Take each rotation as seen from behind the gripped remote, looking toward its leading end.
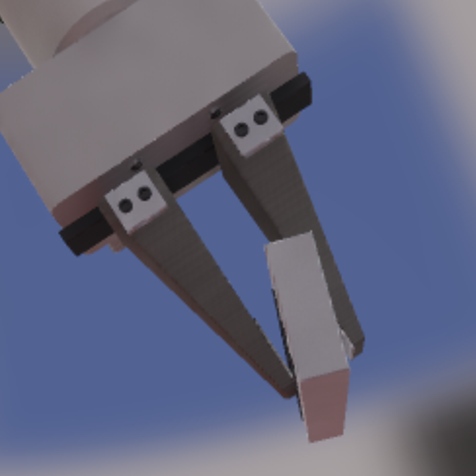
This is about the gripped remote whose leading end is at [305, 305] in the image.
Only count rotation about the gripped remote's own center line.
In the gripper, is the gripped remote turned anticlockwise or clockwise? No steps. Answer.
Anticlockwise
